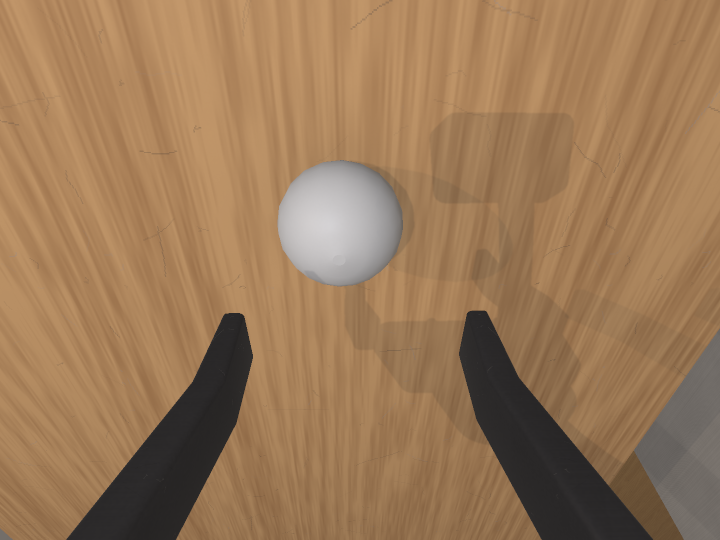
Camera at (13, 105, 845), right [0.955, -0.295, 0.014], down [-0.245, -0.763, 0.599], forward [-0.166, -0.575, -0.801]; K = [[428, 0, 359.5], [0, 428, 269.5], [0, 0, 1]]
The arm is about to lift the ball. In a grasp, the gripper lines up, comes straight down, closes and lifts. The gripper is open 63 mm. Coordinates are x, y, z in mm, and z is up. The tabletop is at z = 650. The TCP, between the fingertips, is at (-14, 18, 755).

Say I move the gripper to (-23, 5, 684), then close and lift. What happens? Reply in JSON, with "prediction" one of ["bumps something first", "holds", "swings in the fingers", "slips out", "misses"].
{"prediction": "holds"}

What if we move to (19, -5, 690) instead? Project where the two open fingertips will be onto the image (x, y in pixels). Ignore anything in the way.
(369, 246) and (514, 244)

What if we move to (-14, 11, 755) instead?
(259, 352) and (466, 350)

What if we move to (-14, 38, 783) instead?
(182, 365) and (473, 362)

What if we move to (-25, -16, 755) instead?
(262, 410) and (445, 408)

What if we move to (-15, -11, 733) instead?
(291, 346) and (459, 344)

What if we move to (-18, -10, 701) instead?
(291, 290) and (436, 289)

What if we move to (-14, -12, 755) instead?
(288, 397) and (476, 394)
